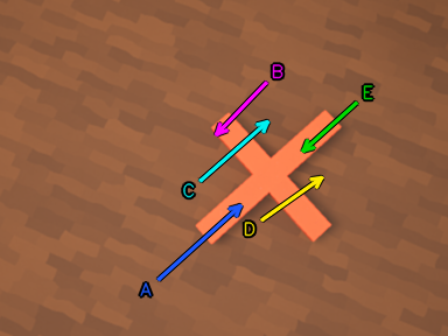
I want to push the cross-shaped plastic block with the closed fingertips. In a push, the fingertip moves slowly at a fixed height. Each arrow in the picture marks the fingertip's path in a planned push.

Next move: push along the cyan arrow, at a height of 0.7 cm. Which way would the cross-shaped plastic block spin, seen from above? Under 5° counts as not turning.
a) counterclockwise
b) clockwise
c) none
b
